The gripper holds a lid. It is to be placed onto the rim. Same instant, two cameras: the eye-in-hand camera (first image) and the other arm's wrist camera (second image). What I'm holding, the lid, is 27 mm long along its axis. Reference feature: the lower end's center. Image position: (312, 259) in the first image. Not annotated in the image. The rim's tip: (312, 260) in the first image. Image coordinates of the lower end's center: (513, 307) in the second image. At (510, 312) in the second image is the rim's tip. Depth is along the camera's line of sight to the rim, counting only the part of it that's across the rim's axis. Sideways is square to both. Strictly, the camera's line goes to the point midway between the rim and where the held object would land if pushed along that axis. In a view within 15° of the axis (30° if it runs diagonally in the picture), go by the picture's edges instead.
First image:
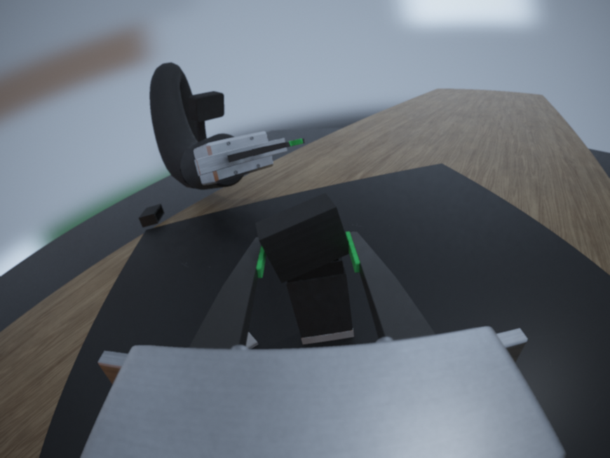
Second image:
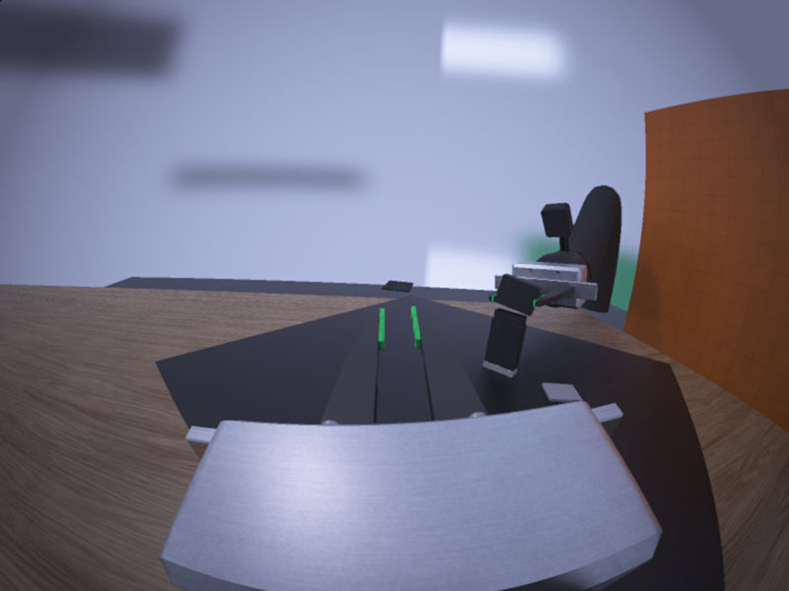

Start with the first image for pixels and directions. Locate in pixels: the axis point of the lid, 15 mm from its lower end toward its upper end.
(302, 236)
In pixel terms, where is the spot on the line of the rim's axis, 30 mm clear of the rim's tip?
(302, 209)
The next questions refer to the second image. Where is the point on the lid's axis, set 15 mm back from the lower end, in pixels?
(518, 292)
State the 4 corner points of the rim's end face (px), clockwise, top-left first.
(494, 309), (499, 307), (527, 315), (523, 317)
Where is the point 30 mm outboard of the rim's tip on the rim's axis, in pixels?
(516, 281)
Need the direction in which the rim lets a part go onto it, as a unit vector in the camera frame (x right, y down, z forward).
[-0.07, 0.96, 0.26]
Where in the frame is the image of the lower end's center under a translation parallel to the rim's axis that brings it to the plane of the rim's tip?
(512, 311)
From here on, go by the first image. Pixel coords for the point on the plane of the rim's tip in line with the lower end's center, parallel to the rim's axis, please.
(313, 265)
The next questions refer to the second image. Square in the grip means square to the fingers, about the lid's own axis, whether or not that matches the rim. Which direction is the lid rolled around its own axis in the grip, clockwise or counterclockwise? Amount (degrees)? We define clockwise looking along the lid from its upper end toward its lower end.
counterclockwise, 13 degrees
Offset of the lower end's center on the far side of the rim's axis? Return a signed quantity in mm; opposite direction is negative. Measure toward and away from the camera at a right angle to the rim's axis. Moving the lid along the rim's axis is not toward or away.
4.8
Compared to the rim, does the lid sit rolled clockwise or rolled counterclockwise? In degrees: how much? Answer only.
counterclockwise, 12 degrees
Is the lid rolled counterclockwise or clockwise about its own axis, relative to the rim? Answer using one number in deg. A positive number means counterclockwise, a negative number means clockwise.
12
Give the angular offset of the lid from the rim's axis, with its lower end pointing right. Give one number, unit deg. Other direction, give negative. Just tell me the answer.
-10
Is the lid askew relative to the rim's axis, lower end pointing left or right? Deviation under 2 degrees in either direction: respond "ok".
left
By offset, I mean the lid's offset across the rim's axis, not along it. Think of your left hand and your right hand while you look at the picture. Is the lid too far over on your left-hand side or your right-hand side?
It's too far over on the right-hand side.
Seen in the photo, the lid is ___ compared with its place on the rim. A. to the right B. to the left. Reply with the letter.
A
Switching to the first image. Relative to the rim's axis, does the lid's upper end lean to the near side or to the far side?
near side
